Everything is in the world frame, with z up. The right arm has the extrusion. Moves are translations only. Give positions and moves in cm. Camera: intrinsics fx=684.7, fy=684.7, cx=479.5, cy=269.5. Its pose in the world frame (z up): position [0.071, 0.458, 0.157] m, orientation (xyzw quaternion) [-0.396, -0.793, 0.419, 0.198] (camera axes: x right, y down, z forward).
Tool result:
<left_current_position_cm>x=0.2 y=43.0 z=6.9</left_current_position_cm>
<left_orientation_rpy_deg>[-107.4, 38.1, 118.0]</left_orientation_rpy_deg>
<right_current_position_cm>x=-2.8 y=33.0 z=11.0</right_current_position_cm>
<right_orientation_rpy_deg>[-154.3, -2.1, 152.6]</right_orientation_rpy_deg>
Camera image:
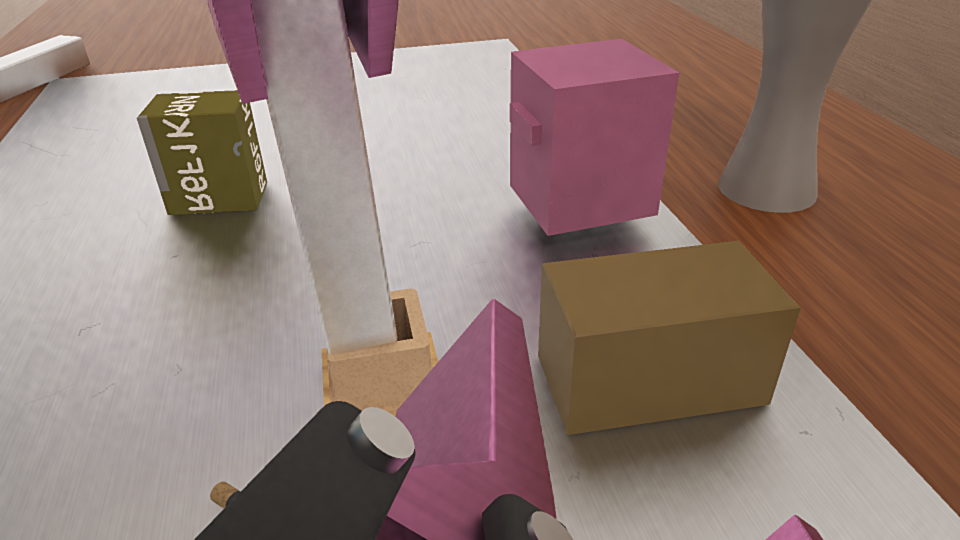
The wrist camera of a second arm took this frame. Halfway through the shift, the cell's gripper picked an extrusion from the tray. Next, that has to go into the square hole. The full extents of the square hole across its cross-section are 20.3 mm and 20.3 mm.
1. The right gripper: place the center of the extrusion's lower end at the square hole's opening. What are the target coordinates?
x=-3.2 y=33.2 z=10.9
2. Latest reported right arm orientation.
[-154.3, -2.1, 152.6]
